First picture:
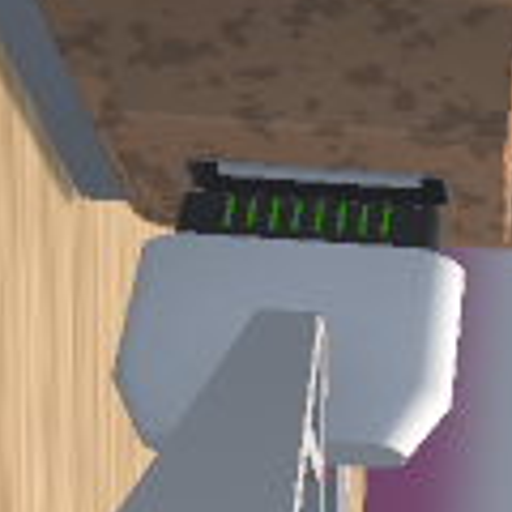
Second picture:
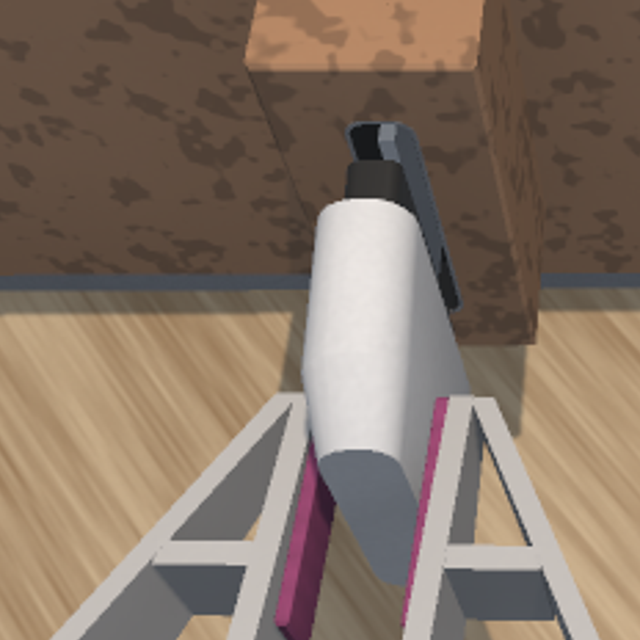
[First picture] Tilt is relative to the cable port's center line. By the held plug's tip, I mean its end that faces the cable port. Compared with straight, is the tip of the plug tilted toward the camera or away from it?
The tip is tilted 2.8° toward the camera.
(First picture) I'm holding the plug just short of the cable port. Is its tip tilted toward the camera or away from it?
Toward the camera.
